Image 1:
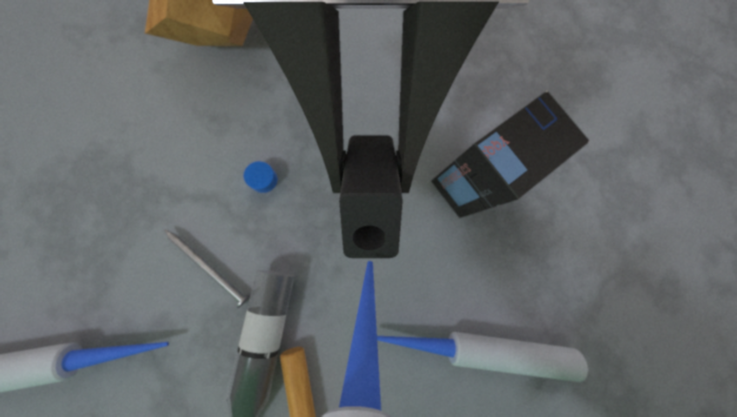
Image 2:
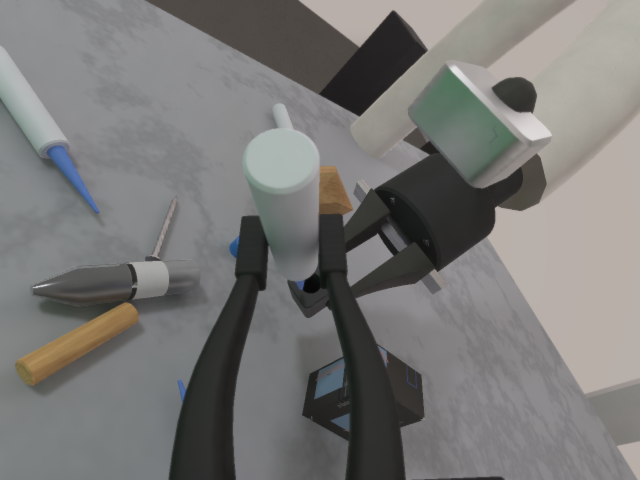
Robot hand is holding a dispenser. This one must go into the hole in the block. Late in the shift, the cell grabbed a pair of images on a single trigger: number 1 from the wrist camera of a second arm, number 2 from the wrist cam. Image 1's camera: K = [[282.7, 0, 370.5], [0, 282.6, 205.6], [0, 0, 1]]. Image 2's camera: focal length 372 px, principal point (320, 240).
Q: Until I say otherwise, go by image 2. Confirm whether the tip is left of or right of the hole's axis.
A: Left
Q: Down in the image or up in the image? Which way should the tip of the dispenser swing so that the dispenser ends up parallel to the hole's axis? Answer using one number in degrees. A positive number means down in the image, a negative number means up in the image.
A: -3.1
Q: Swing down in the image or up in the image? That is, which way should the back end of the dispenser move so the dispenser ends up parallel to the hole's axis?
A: Down
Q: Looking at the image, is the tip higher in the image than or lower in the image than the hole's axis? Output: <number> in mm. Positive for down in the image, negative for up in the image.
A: 4.0
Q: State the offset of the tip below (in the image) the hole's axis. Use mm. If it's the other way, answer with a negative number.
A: 4.0
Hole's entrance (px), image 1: (369, 238)
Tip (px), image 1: (370, 262)
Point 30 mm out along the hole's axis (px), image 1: (368, 312)
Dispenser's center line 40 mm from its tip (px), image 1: (361, 383)
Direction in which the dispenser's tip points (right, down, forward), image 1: [0.05, -0.57, 0.82]
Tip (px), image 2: (301, 288)
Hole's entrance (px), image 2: (310, 283)
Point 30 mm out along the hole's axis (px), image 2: (310, 270)
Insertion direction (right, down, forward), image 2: [-0.02, 0.31, 0.95]
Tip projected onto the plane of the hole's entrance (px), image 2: (301, 290)
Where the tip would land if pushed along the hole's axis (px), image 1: (370, 251)
